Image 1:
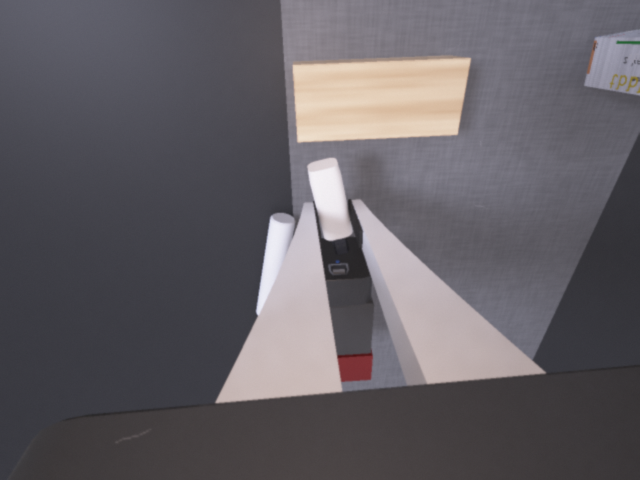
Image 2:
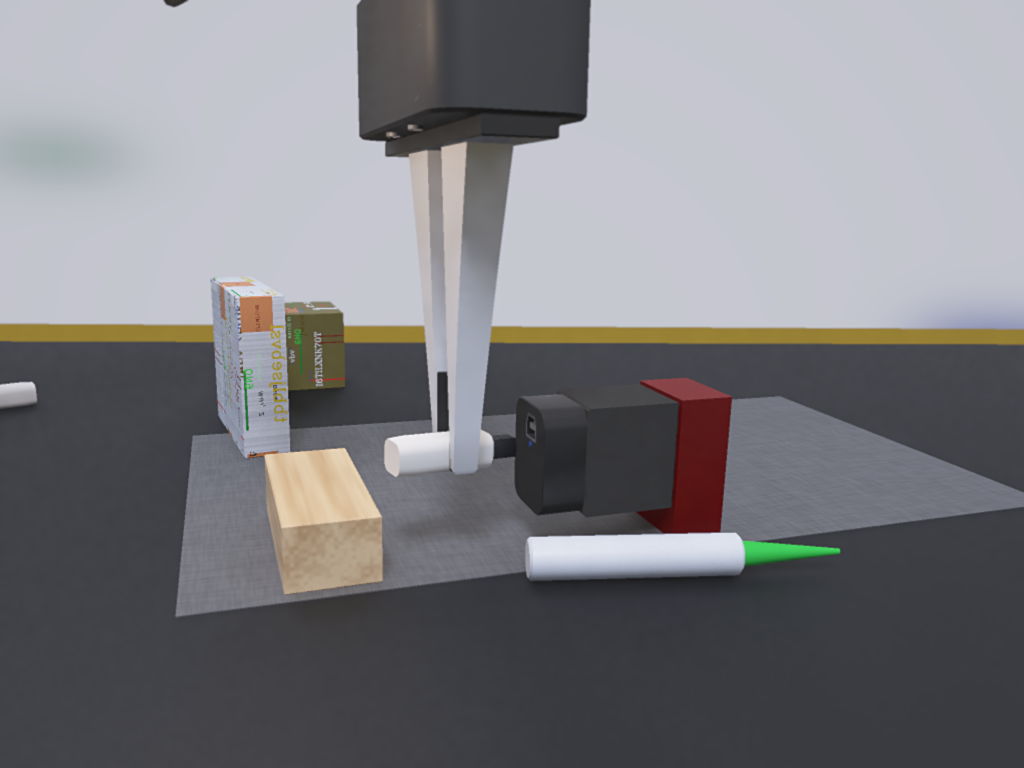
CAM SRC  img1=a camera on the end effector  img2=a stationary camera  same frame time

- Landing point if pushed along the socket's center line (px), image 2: (528, 443)
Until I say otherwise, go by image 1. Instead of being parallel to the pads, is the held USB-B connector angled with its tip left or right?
Right
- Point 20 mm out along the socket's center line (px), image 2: (481, 430)
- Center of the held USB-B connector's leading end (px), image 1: (342, 250)
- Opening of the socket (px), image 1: (338, 269)
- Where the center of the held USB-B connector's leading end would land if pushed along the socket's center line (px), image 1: (341, 261)
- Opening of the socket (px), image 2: (531, 427)
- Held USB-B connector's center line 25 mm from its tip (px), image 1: (333, 211)
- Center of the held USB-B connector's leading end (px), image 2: (511, 444)
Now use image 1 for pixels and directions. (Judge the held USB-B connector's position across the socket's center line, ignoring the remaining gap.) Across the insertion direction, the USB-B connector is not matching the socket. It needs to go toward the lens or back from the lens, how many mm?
Toward the lens, 8 mm.
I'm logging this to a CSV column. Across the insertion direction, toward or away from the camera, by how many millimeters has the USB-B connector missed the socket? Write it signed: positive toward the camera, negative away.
-8
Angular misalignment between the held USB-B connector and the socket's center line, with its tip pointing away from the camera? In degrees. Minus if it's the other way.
4
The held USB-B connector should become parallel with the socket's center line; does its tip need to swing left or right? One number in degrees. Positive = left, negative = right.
11
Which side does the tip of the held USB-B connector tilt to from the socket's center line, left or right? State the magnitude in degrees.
11° right
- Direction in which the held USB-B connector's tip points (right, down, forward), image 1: [0.22, 0.80, 0.55]
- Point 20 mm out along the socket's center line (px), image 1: (338, 237)
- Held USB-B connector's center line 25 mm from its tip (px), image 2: (454, 450)
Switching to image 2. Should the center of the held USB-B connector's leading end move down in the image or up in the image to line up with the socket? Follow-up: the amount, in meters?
0.006 m up
